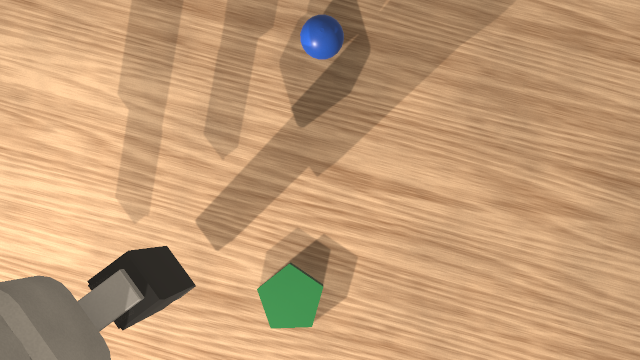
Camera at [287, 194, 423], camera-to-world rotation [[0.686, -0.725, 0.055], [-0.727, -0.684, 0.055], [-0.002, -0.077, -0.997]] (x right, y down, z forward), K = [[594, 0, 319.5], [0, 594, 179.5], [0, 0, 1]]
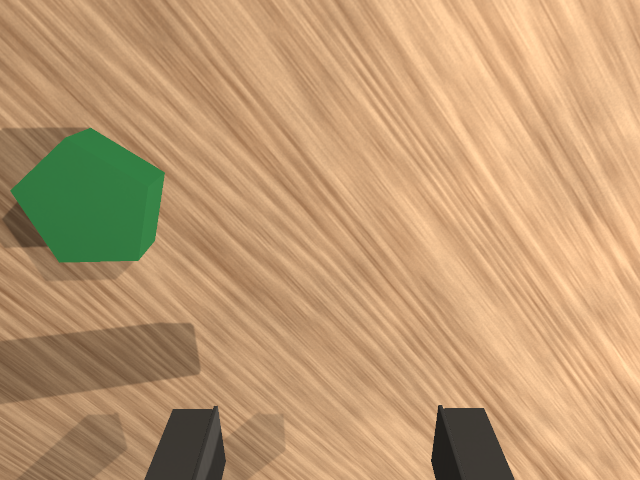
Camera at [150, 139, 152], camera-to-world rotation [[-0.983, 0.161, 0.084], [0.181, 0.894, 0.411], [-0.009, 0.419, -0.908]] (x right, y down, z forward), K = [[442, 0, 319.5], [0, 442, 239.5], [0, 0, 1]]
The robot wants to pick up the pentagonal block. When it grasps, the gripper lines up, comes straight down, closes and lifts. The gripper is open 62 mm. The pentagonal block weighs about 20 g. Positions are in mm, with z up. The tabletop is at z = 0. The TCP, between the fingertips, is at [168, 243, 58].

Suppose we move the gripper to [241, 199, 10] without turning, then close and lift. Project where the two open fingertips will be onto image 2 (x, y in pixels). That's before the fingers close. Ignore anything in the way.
[24, 265] and [193, 264]

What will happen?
It's held firmly, and lifts cleanly.
